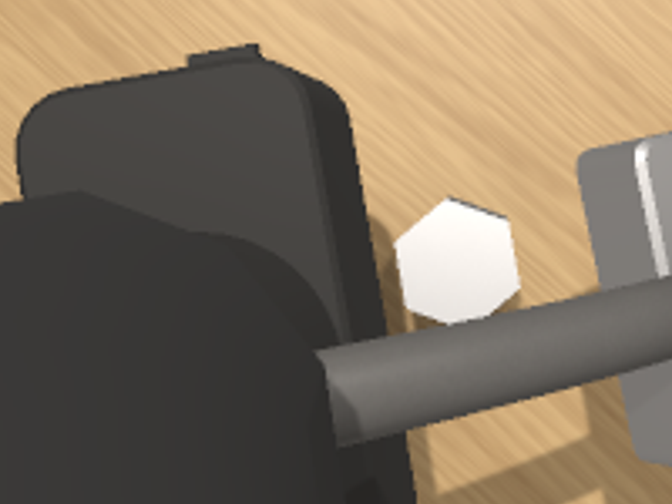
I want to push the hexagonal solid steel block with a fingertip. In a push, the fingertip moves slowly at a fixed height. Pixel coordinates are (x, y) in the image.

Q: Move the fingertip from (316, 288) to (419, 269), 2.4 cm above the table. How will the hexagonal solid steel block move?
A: It slides along with almost no turn.
